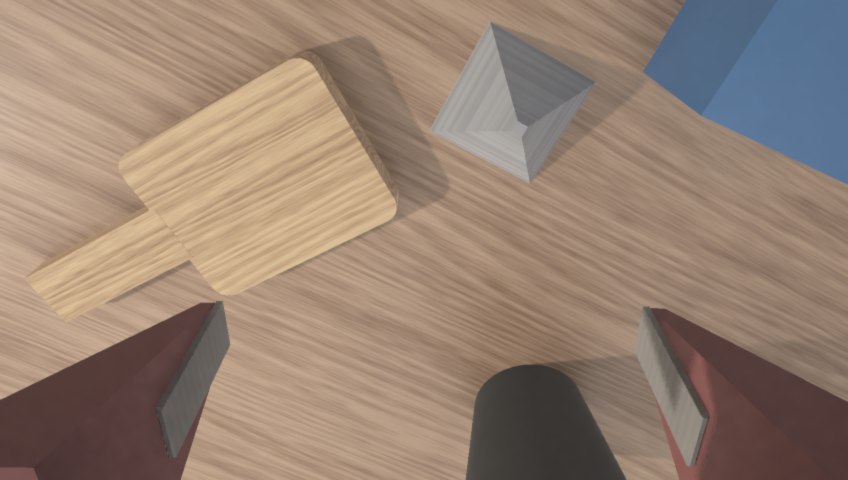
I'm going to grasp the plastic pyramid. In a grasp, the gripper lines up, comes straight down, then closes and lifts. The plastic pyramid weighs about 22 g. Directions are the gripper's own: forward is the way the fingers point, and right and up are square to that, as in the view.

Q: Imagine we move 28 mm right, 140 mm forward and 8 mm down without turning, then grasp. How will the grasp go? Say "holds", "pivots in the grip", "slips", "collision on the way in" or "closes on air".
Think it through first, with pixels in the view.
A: Open fingertips: [418, 121] and [600, 122]
Their height above the table: 18 mm
Way in: clear.
The fingers overlap it by 11 mm from their tips.
They meet a corner or a slope.
That's too steep for friction to hold.
Answer: slips
